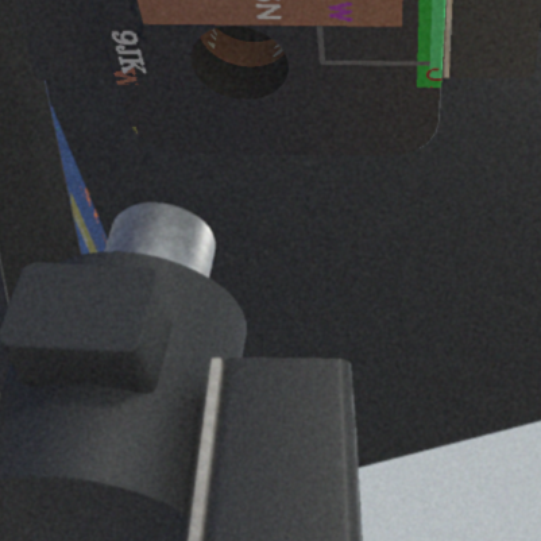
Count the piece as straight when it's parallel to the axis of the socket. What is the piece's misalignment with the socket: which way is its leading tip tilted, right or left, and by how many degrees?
Right, 3 degrees
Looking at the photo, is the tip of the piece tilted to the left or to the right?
To the right.
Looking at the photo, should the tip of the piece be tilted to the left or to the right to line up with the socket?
To the left.
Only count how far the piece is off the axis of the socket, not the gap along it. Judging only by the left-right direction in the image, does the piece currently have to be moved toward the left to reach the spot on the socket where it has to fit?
No
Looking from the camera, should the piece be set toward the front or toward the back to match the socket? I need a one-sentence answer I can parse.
It should be set toward the front.
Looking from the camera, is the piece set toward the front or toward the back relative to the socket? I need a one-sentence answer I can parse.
It is set toward the back.
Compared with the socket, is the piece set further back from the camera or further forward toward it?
Further back
